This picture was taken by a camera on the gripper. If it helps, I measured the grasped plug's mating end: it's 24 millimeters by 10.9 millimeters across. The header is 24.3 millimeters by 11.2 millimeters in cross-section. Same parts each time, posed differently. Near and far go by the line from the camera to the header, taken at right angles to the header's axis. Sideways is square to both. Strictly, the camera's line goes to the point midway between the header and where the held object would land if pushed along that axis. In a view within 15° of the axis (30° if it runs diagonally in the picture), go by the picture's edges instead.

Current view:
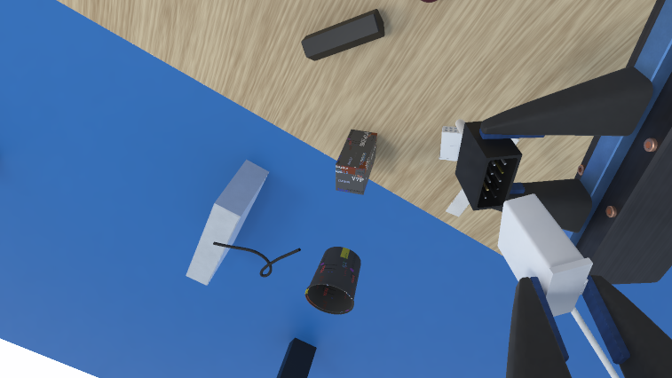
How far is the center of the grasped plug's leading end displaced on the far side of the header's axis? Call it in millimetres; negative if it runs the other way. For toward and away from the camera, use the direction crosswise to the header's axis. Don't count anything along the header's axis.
-2.4
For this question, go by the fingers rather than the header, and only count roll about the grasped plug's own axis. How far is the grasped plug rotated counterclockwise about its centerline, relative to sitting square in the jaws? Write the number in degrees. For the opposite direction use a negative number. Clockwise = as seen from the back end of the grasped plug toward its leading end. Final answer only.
8.3
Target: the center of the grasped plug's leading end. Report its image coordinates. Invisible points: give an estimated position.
(515, 221)
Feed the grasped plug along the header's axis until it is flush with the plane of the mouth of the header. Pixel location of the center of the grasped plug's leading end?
(491, 181)

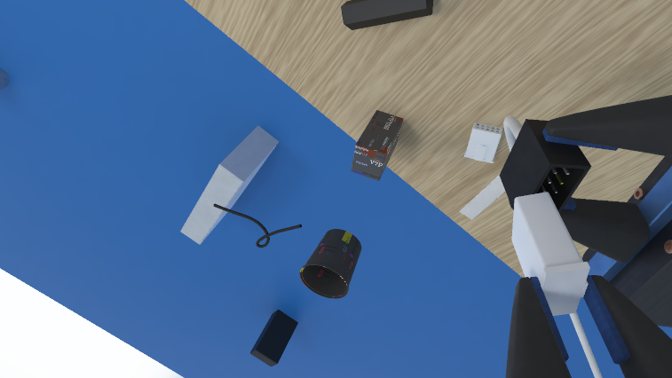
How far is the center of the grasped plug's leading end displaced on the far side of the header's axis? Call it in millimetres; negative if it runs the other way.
3.5
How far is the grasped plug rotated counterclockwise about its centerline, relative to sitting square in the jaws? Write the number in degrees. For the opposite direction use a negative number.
12.6
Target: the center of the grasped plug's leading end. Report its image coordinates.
(529, 217)
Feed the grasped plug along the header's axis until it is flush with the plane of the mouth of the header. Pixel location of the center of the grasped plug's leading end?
(526, 211)

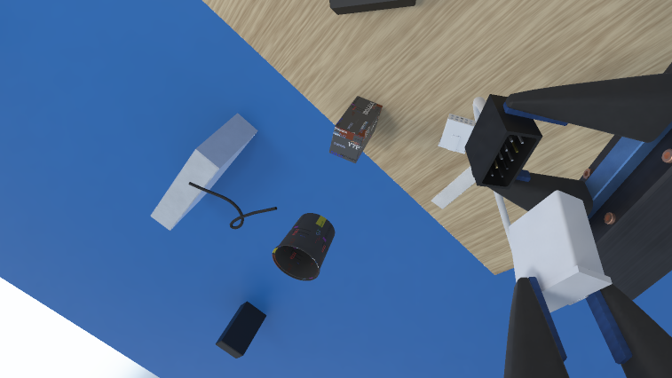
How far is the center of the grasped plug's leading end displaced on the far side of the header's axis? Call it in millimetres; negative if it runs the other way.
6.3
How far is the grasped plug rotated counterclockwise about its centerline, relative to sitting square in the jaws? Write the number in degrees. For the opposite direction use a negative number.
-22.4
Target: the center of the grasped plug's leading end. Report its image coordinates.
(543, 214)
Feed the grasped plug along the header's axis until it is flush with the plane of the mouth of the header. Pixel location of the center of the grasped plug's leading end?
(522, 168)

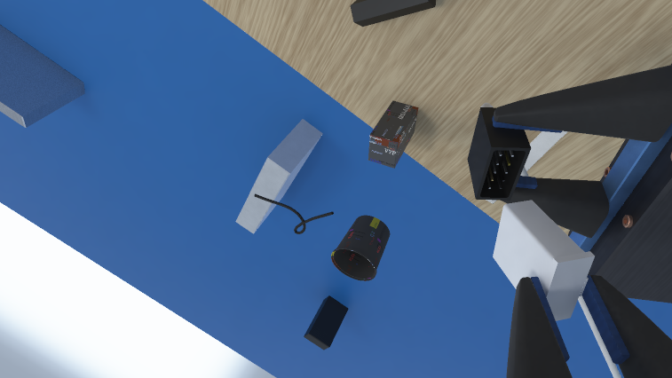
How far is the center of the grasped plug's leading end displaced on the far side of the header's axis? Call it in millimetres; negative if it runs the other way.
7.1
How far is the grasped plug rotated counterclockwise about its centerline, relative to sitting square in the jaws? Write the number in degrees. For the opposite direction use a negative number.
0.8
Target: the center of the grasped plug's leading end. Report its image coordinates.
(511, 229)
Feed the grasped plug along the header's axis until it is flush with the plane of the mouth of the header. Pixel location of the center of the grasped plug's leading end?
(500, 188)

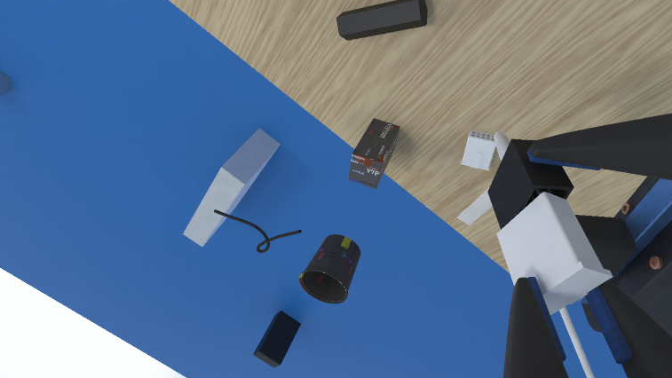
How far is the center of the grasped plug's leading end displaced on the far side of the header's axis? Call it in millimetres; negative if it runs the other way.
0.3
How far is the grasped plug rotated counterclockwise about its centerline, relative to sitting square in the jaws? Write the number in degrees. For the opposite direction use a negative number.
-25.7
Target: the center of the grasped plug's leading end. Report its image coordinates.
(530, 217)
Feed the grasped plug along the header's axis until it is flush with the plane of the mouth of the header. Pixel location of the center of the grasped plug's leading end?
(530, 217)

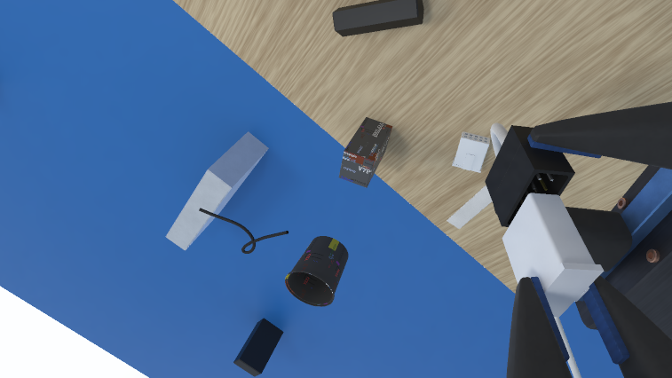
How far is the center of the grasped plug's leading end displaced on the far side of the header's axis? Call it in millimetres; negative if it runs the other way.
5.3
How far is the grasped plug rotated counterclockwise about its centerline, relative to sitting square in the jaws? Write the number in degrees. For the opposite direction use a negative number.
-7.6
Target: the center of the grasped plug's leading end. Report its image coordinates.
(529, 218)
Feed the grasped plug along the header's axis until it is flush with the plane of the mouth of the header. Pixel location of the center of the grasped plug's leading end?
(527, 215)

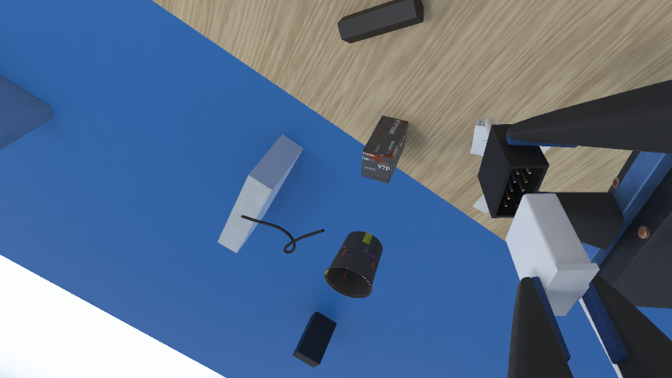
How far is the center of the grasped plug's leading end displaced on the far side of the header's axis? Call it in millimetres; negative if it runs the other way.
0.0
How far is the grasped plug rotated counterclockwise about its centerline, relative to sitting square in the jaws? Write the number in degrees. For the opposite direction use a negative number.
0.0
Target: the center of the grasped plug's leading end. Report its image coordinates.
(529, 217)
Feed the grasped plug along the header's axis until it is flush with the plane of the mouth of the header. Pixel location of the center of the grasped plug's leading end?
(518, 193)

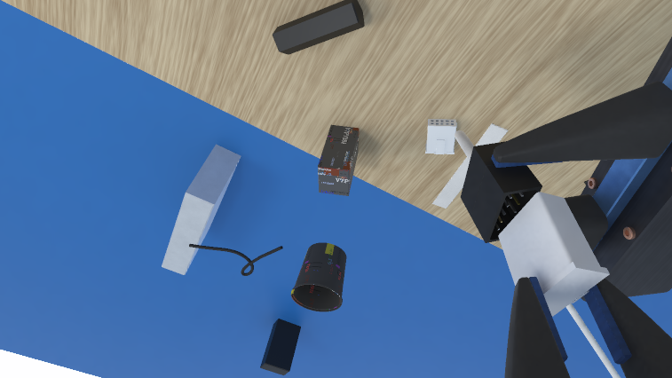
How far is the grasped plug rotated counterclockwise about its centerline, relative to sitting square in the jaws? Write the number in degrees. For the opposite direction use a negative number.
-18.6
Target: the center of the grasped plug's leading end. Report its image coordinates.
(529, 217)
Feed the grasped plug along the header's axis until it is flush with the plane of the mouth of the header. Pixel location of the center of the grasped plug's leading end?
(525, 212)
